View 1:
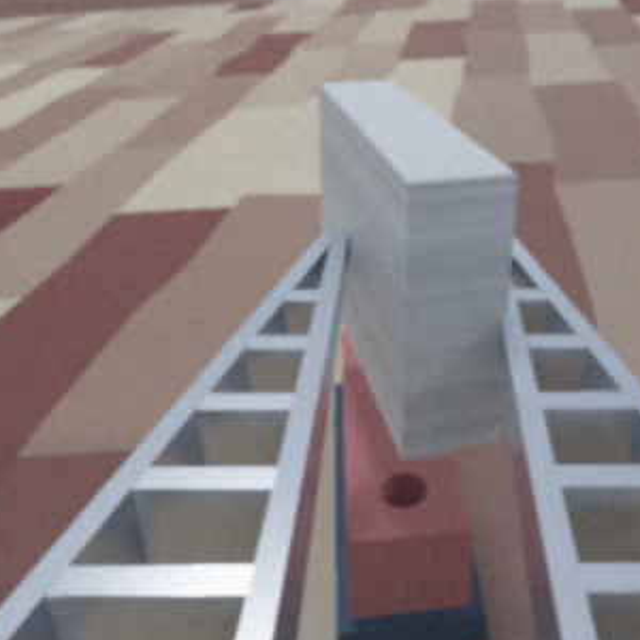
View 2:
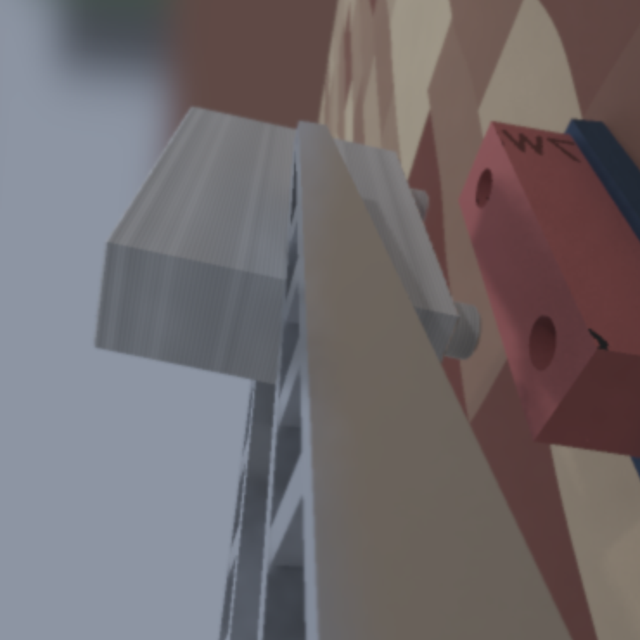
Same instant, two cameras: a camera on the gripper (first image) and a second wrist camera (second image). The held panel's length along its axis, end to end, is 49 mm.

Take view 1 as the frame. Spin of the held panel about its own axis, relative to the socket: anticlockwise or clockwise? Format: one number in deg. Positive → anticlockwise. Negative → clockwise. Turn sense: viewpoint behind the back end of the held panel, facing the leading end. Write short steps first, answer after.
Across its leading end, its midline runs from (375,377) to (413,371)
Matched to the socket, that would run from (374,375) to (414,373)
So it's rolled about 12° anticlockwise
Answer: 12
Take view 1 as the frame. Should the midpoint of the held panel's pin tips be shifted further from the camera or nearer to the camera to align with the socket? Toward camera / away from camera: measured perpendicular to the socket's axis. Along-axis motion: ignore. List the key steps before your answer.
View 1: leading end at (394,374), socket at (394,412)
View 2: leading end at (443,261), socket at (508,254)
Let g be the gap along the axis, d the offset away from view 1's camera, and s the offset to the right in view 1
s ≈ 0.2 mm
In view 1 it looks 6.7 mm out along the axis: 0.78 g + 0.63 d = 6.7
In view 2 it looks 3.0 mm across the axis (down is positive): -0.64 d - 0.77 s = 3.0
Solving: g = 12.6 mm, d = -4.9 mm
Answer: further
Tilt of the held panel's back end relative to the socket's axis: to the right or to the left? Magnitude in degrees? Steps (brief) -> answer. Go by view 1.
Leading end at (394,374)
30 mm back along its center line: (396,226)
If it were straight, that would be at (391,229)
The difference has a component of 5.5 px to the right
At about 5.78 px/mm, that's 5.5 / 5.78 = 1.0 mm
Its back end leans asin(1.0 / 30) = 2° that way, so its leading end points to the left
Answer: right, 2°
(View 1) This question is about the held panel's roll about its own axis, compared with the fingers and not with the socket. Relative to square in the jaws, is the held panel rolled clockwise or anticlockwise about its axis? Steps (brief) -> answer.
Across its leading end, its midline runs from (375,377) to (413,371)
Square in the fingers, that would run from (374,374) to (414,374)
So it's rolled about 18° anticlockwise
Answer: anticlockwise
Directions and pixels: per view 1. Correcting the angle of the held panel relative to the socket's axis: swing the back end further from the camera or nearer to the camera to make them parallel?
nearer
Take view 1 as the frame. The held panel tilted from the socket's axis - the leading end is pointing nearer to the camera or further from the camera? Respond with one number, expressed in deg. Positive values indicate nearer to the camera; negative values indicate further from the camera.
2
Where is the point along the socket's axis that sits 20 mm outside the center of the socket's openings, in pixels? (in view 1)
(392,325)
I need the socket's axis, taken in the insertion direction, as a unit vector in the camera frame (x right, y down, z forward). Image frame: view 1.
[0.00, 0.93, 0.36]
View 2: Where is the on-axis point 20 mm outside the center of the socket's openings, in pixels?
(396,235)
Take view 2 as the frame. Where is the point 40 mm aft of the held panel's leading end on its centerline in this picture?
(208,210)
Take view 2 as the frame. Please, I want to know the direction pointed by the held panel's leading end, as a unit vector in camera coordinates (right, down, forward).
[0.98, 0.21, 0.05]
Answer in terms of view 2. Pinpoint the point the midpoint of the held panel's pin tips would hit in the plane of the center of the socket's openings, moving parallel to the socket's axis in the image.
(515,273)
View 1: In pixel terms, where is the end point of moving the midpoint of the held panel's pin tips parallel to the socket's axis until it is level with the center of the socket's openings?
(395,428)
